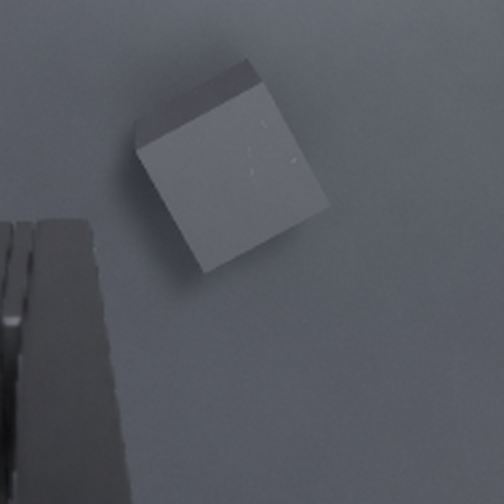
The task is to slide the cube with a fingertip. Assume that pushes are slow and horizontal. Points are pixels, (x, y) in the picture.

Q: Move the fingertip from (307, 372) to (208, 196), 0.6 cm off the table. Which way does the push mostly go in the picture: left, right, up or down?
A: up

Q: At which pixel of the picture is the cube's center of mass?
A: (226, 160)

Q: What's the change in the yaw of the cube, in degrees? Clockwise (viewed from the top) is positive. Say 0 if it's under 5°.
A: 30
